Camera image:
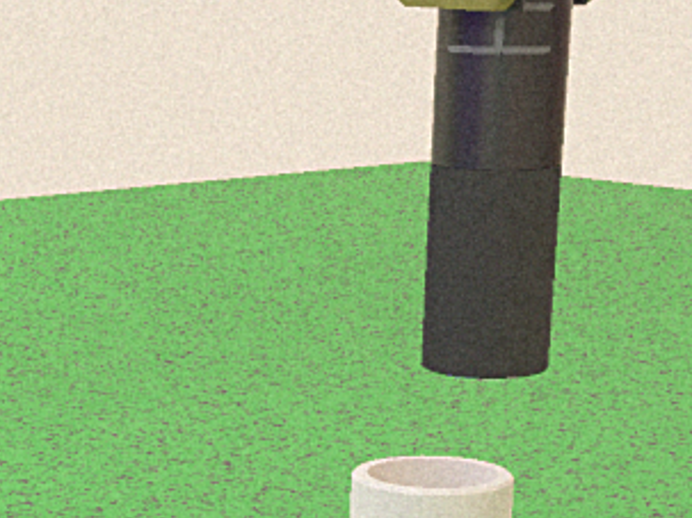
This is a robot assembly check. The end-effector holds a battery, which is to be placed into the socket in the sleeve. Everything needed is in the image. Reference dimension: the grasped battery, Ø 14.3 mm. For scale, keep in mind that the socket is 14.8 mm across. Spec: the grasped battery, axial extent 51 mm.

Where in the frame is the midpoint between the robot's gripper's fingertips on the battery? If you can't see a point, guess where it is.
(497, 5)

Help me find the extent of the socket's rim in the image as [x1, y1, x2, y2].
[366, 458, 498, 488]

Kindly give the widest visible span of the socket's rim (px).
132

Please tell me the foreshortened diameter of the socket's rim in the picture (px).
30

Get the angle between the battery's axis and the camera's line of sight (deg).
80

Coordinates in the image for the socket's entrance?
(432, 472)

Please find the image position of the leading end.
(484, 368)

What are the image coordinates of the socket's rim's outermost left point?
(366, 470)

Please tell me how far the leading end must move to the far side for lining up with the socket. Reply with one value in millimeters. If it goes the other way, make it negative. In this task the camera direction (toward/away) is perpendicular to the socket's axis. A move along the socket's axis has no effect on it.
-6.1

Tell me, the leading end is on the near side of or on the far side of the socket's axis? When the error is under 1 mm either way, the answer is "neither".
Far side

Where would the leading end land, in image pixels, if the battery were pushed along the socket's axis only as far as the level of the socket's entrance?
(478, 462)

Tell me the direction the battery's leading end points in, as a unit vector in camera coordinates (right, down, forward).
[0.00, 0.93, 0.37]

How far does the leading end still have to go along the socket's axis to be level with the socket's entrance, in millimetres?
10.8 mm

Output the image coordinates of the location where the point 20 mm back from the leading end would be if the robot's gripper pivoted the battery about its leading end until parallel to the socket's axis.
(494, 186)

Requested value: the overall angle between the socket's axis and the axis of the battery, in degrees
0
